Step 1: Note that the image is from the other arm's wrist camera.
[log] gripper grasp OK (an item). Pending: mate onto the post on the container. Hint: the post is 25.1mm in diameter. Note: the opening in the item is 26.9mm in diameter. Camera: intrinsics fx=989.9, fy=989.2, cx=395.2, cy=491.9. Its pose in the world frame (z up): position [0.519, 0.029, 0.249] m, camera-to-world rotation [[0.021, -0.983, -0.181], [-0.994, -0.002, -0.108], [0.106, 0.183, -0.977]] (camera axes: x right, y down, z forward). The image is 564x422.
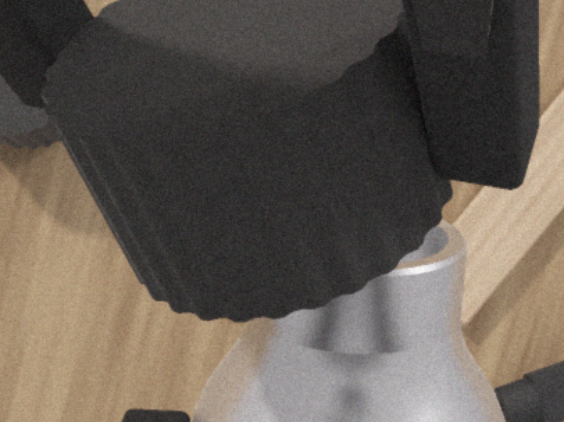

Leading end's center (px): (290, 206)
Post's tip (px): (358, 232)
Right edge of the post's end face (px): (463, 237)
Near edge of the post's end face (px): (360, 270)
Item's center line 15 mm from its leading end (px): (236, 62)
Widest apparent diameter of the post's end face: 212 px
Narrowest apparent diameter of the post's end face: 67 px
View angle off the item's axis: 58 degrees
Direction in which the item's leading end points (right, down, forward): [0.23, 0.61, 0.76]
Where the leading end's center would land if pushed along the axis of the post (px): (290, 275)
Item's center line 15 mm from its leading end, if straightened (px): (290, 39)
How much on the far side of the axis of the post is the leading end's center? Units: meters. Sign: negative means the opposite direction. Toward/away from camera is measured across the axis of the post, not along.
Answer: -0.0143
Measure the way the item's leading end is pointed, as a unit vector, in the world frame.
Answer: [-0.73, -0.31, -0.61]
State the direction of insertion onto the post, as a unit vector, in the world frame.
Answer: [-0.93, 0.00, -0.38]
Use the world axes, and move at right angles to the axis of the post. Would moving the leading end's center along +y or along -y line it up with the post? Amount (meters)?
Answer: -y, 0.0078 m
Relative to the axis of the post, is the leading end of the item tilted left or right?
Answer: Right
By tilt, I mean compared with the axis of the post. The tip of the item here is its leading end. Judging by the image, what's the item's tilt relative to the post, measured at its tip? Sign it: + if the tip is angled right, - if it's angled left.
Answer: 17°
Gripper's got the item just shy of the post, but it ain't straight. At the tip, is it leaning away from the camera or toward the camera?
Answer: Away
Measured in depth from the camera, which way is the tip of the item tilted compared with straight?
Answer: Away from the camera
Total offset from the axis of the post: 0.0161 m
